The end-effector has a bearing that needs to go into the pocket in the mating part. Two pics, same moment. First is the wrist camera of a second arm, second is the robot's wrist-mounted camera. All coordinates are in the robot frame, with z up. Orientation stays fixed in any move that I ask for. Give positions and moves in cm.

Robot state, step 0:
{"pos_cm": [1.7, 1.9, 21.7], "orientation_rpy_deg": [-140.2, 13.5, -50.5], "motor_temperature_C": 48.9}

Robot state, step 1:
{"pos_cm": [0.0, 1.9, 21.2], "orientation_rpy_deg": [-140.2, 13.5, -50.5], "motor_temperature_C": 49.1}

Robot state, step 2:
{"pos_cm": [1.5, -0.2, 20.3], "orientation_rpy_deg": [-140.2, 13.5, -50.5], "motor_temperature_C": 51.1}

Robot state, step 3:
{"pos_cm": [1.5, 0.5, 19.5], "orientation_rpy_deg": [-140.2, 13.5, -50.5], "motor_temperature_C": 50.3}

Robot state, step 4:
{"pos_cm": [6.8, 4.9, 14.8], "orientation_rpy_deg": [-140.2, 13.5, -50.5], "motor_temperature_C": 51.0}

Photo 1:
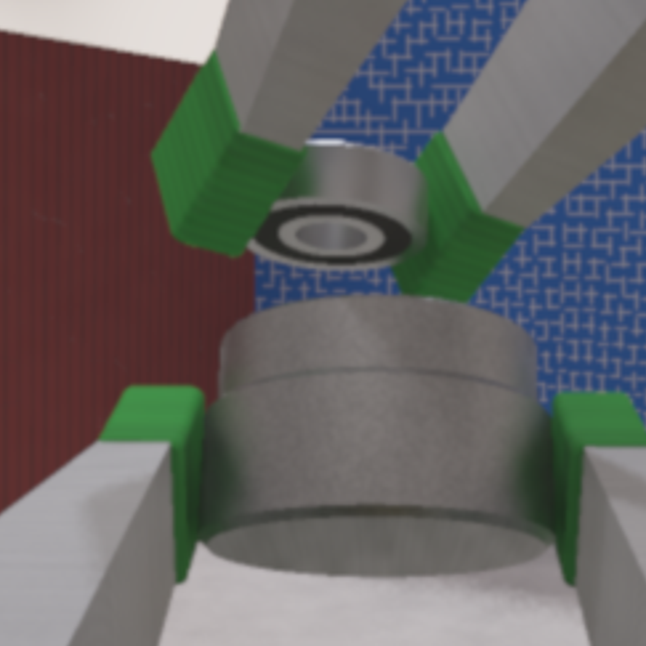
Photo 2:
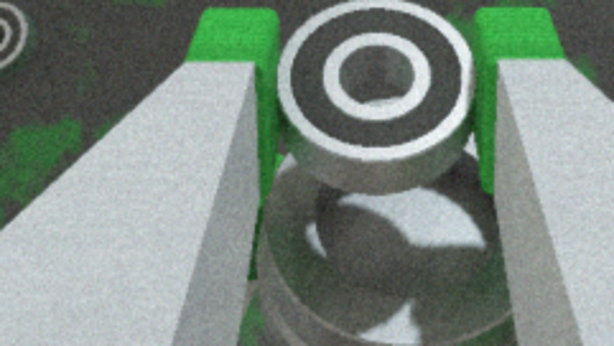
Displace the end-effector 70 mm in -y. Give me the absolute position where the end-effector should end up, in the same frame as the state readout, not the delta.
[6.8, -2.1, 14.8]

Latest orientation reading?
[-140.2, 13.5, -50.5]

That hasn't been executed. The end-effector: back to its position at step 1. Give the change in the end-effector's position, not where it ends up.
[-6.8, -3.0, 6.4]
